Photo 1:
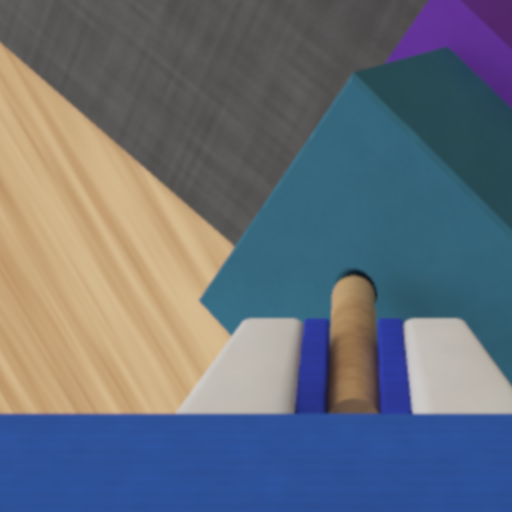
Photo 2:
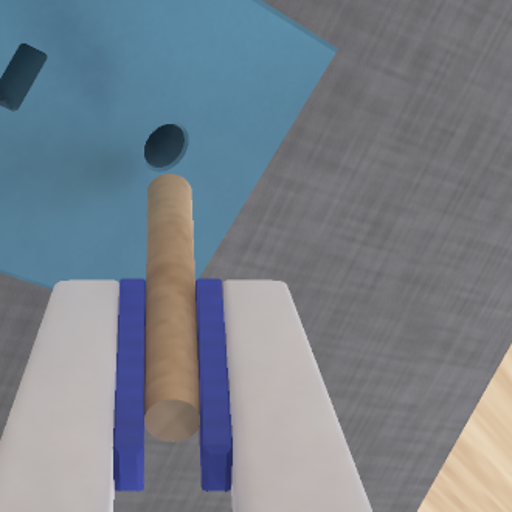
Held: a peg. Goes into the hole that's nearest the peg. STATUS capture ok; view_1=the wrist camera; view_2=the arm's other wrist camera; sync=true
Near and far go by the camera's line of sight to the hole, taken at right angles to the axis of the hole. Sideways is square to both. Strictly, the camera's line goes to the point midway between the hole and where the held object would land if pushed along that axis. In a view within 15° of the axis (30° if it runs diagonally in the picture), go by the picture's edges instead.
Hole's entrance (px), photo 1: (356, 292)
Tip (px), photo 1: (353, 296)
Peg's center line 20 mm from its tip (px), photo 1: (353, 365)
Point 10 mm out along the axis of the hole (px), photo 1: (303, 319)
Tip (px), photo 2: (169, 192)
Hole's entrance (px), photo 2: (166, 147)
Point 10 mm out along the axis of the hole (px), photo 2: (222, 189)
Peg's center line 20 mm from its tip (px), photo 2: (171, 317)
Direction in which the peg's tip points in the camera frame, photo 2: [0.00, -0.54, 0.84]
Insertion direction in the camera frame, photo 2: [-0.54, -0.44, 0.72]
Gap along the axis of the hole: 5.4 mm
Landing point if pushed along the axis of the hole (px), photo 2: (140, 169)
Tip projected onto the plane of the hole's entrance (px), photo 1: (380, 282)
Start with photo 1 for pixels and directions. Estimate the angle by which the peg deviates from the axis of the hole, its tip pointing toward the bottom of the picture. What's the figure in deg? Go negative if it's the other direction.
-15.7
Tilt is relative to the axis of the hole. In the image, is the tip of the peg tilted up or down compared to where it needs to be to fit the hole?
up
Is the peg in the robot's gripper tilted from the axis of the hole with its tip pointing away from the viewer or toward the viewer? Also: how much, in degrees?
Away, 28.7 deg
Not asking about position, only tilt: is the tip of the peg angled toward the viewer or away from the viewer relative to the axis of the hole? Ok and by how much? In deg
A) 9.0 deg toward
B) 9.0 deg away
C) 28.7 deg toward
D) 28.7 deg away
D
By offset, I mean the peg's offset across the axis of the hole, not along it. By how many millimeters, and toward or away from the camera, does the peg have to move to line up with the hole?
3.5 mm away from the camera.
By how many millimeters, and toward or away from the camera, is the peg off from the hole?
3.5 mm toward the camera.
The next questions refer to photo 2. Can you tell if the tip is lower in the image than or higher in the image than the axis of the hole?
Lower
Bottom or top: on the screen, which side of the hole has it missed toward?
bottom
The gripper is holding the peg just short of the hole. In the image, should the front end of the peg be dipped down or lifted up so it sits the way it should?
down
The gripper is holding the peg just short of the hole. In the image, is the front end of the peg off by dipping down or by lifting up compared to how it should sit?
up
